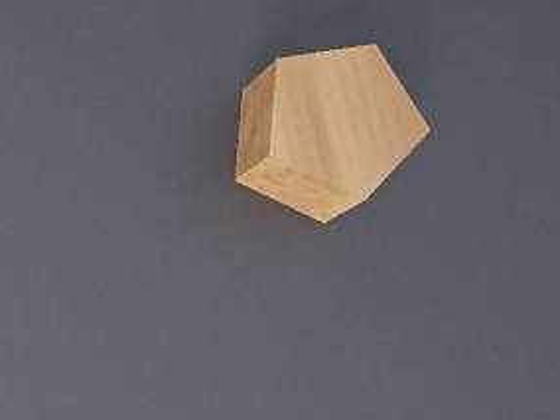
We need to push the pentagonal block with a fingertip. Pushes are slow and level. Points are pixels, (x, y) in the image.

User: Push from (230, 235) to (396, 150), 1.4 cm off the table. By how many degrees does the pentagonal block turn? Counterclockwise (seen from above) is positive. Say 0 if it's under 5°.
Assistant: 44
